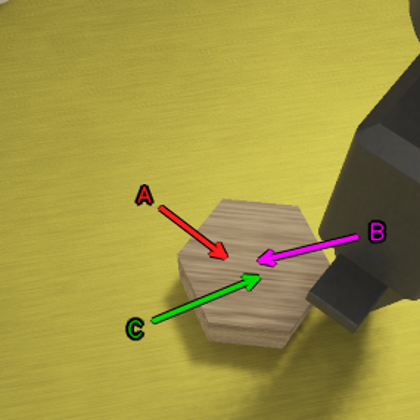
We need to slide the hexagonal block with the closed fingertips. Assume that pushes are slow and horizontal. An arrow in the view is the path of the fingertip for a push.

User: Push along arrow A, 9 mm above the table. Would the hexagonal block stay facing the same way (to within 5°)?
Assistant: Yes.
